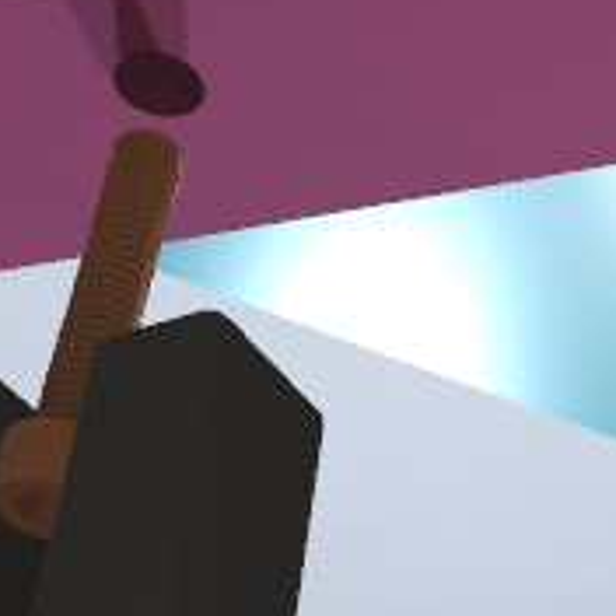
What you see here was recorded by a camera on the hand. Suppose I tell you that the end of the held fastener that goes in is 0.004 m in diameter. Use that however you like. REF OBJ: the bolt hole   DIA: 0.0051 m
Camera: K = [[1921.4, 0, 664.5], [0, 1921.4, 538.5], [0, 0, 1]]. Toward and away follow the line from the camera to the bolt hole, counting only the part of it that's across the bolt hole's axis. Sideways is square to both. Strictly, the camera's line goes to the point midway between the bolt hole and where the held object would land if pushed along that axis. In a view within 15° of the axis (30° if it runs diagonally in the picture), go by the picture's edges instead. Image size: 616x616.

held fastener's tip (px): (149, 151)
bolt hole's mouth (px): (159, 84)
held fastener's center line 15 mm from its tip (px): (93, 353)
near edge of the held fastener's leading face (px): (154, 128)
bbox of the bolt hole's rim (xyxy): [112, 51, 205, 116]
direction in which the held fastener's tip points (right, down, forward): [0.05, -0.82, 0.57]
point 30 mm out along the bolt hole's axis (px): (66, 535)
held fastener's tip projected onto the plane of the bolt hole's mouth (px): (156, 119)
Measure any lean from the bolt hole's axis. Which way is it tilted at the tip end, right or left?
right
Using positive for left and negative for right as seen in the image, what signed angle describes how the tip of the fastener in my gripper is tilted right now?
-3°
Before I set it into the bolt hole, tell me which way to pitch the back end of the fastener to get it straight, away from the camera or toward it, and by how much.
Away from the camera by 2°
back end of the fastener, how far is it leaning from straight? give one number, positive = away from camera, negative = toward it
-2°
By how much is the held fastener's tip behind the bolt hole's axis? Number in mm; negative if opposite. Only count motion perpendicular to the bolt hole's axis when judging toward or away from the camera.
+3
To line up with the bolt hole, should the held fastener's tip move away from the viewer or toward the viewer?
toward
